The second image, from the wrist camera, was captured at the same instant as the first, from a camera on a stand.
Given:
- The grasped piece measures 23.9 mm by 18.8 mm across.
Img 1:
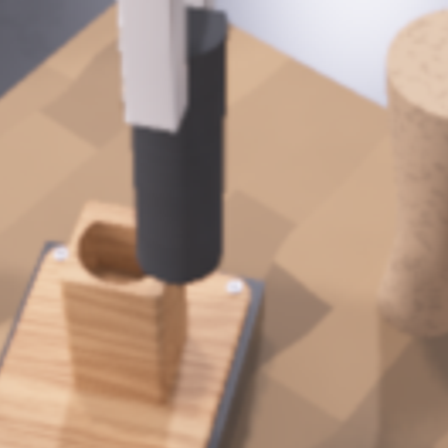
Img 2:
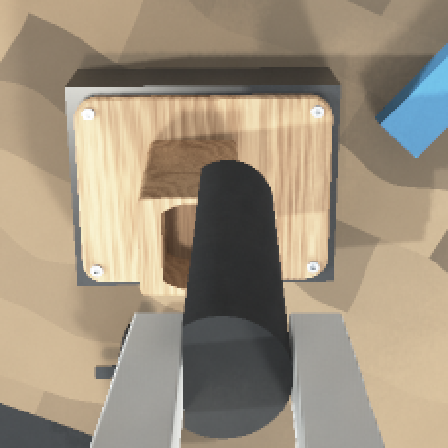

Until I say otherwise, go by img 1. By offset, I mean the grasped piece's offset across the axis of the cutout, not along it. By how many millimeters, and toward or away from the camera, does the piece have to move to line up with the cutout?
16 mm away from the camera.

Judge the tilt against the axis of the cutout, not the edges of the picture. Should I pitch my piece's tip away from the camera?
Yes.

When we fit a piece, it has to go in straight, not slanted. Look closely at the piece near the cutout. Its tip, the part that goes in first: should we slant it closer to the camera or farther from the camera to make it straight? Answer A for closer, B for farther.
B

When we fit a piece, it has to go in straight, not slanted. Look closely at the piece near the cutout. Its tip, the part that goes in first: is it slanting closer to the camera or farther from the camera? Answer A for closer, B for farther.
A

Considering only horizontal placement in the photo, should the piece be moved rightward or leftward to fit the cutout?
It should be moved leftward.

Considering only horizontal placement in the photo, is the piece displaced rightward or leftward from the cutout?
It's displaced rightward.
